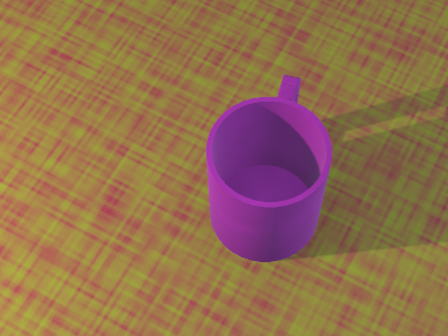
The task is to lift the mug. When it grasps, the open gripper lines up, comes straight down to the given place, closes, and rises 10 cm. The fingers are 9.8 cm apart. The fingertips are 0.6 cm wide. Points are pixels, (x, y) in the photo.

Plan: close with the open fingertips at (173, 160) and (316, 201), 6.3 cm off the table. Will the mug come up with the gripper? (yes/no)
no
